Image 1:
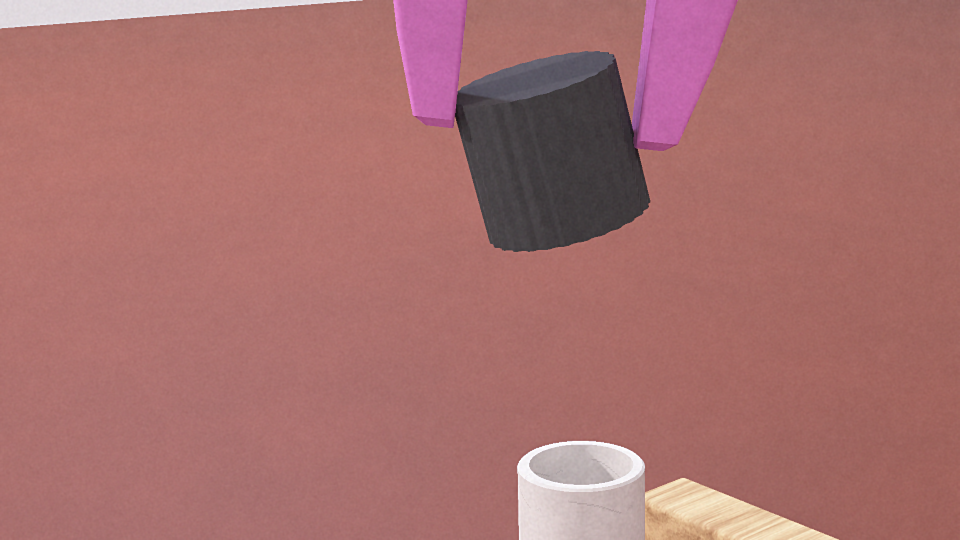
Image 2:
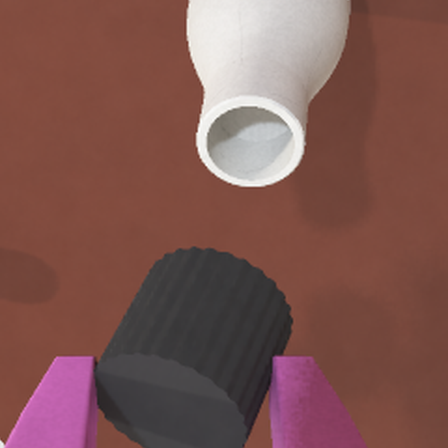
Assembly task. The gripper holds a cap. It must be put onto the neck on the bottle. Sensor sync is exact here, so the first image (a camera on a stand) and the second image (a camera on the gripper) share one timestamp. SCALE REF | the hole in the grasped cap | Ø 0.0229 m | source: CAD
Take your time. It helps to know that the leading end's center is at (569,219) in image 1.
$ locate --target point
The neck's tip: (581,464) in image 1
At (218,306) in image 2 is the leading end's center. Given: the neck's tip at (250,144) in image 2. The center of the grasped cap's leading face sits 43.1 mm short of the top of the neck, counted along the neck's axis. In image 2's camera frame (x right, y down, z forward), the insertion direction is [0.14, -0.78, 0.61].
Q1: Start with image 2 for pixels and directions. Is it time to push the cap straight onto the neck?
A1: Not yet. Swing the cap's back end 13° right and 2° towards the camera, pivoting on its leading end. Move the cap 1.5 mm right and 2.0 mm towards the camera. Then push it straight on.
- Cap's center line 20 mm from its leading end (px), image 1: (538,101)
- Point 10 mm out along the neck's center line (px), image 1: (580,408)
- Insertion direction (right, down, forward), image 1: [0.02, 0.96, 0.29]
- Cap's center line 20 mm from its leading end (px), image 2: (176,393)
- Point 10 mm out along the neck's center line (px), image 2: (245,176)
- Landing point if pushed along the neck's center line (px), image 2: (241,152)
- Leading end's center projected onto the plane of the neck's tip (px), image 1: (571,468)
